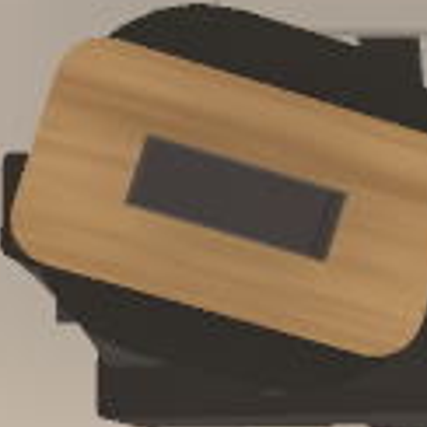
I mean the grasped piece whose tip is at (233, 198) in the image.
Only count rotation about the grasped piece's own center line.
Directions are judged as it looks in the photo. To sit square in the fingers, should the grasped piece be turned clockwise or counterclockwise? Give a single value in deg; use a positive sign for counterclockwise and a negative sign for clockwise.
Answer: 18

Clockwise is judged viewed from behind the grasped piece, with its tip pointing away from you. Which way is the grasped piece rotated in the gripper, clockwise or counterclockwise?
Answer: counterclockwise
